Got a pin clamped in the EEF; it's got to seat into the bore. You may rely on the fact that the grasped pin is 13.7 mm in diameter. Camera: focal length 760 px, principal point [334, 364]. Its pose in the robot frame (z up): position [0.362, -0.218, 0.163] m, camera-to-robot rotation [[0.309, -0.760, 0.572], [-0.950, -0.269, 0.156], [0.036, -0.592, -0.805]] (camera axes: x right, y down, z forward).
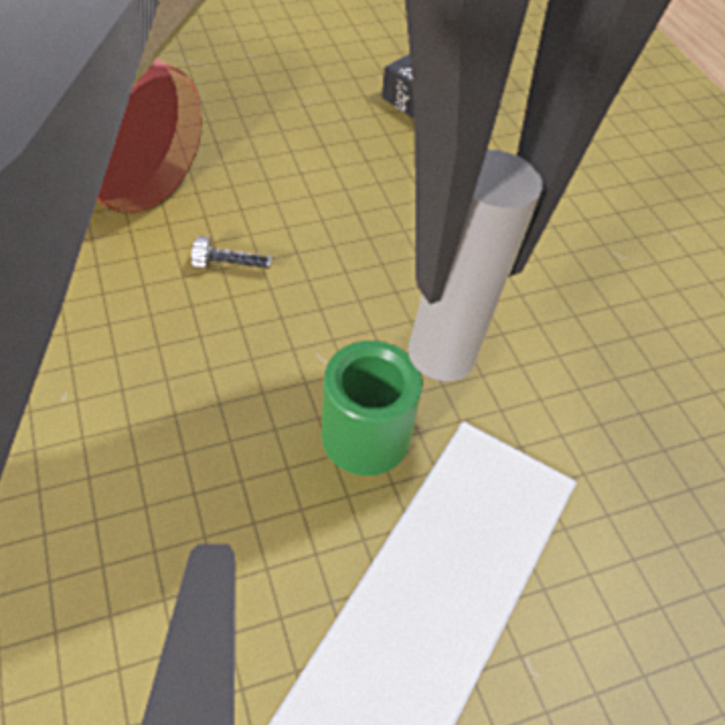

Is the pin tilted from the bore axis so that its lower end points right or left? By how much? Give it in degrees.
left, 2°
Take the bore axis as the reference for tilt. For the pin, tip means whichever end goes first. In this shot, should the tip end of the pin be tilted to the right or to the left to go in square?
It should be tilted to the right.
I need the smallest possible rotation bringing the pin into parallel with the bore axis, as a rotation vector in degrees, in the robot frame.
[-2, -1, 0]
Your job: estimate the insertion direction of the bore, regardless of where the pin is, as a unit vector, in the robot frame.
[0.00, 0.00, -1.00]
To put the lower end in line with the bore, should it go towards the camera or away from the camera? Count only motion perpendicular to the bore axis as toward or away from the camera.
away
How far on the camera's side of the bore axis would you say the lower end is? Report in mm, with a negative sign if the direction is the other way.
3
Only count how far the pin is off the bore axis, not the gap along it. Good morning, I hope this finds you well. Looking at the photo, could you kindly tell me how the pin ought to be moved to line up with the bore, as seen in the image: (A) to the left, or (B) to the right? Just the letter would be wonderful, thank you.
A
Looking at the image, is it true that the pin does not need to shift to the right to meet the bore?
Yes
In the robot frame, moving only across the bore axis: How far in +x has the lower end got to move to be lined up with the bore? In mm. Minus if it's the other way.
2
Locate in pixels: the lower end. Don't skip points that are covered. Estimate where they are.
[442, 352]
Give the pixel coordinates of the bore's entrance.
[373, 378]
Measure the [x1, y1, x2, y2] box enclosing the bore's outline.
[341, 352, 405, 404]
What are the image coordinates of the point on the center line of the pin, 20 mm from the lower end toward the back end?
[463, 284]
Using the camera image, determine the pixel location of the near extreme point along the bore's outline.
[367, 404]
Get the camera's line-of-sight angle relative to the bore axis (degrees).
36°
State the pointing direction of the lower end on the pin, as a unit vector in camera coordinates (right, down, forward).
[-0.08, 0.60, 0.80]
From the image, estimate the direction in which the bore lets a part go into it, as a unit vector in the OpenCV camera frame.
[-0.04, 0.59, 0.81]
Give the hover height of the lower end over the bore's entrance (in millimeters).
17 mm
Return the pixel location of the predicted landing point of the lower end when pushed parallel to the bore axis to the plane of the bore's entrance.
[430, 400]
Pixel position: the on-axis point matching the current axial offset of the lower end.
[380, 329]
